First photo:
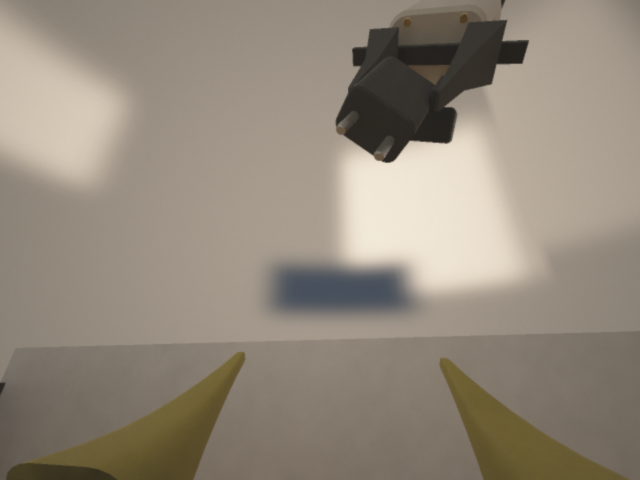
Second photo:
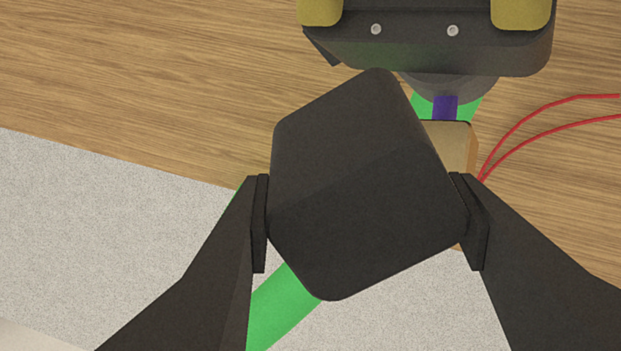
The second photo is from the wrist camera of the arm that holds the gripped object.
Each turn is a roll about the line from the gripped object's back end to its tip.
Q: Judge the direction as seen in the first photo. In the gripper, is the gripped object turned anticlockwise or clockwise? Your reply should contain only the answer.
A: clockwise
